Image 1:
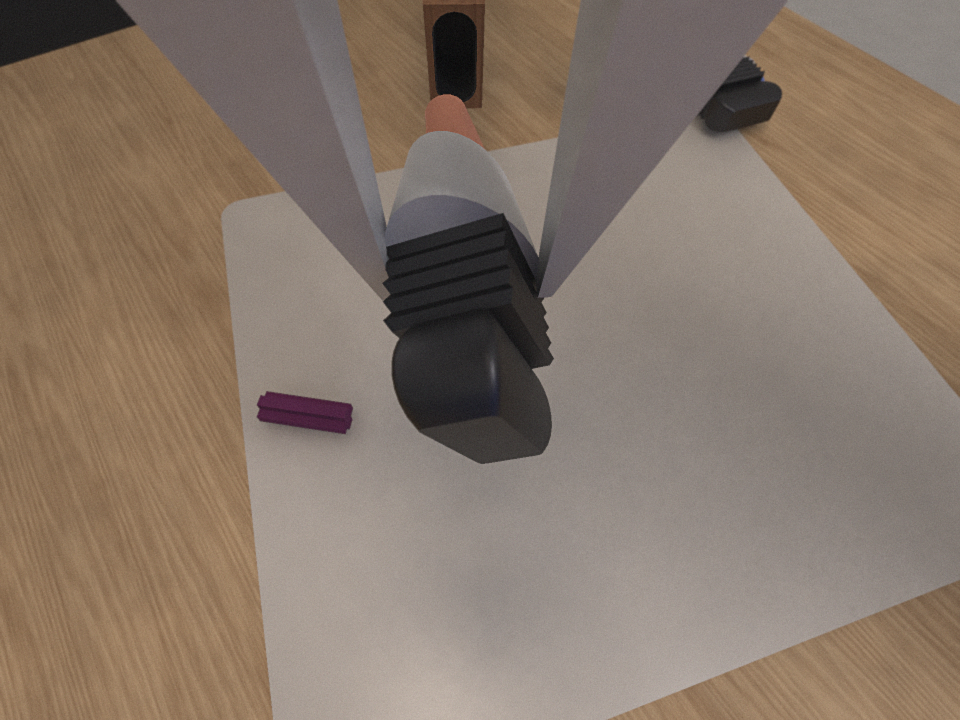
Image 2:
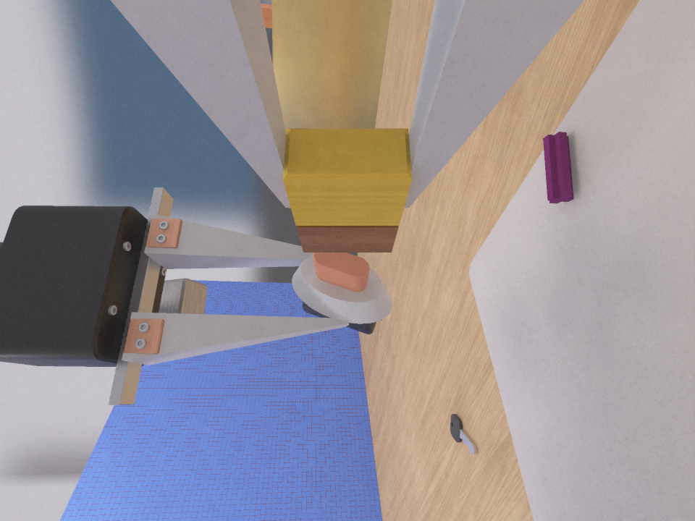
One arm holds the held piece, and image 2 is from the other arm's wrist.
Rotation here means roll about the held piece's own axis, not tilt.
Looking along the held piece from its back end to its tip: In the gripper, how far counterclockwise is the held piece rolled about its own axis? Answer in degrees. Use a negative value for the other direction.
19
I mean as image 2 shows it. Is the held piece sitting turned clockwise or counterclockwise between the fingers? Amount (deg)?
clockwise, 19°
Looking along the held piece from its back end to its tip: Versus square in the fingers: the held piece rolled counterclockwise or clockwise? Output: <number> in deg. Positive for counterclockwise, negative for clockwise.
19
